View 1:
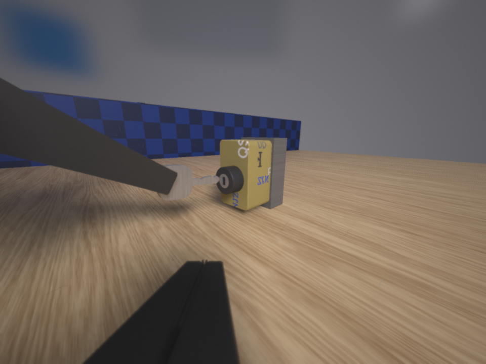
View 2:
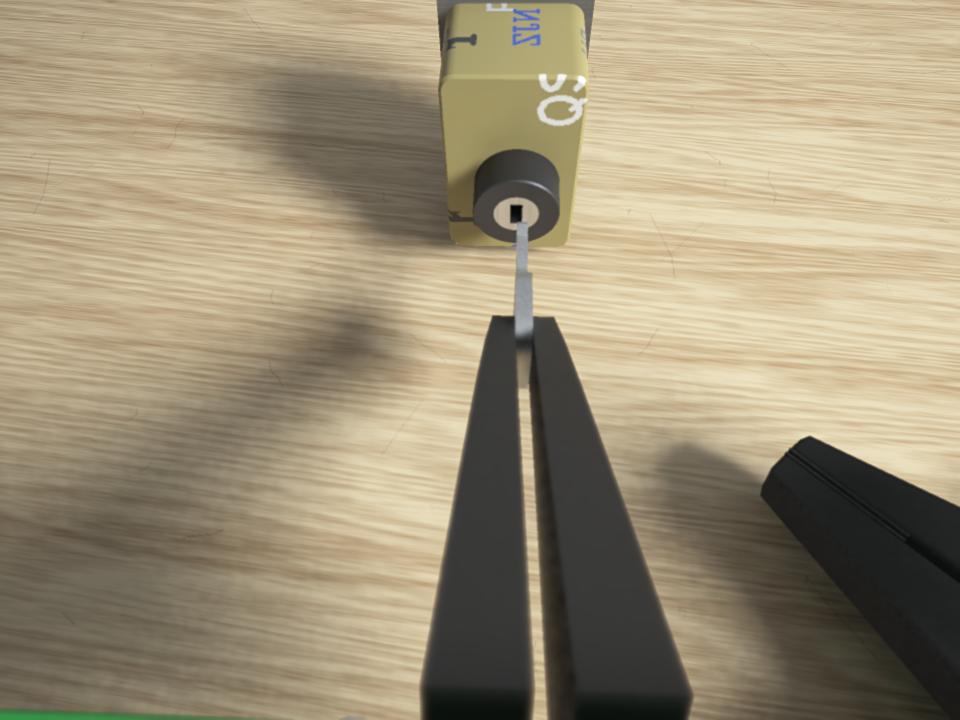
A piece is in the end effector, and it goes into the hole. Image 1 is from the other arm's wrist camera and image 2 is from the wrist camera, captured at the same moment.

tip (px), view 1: (218, 178)
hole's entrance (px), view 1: (223, 181)
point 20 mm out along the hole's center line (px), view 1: (204, 185)
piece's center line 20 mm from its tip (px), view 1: (197, 180)
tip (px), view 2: (522, 224)
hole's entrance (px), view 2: (516, 214)
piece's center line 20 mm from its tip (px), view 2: (521, 277)
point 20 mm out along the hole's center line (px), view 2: (515, 269)
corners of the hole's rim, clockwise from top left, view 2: (510, 204), (522, 204), (522, 223), (509, 223)
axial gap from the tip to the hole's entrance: 7.3 mm
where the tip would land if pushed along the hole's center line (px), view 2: (522, 205)
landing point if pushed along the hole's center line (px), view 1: (225, 177)
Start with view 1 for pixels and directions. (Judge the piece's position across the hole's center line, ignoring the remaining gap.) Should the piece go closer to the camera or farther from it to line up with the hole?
Farther
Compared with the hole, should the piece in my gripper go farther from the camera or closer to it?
It should go farther from the camera.
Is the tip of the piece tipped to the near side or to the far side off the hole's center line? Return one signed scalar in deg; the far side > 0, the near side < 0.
+1.5
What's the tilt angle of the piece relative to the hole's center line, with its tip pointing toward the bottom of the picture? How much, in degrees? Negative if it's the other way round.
+5.1
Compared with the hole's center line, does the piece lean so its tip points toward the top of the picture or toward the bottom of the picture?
down
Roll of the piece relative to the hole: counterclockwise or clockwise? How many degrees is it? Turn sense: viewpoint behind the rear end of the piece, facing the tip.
clockwise, 1.1°
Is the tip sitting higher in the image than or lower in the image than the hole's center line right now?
higher
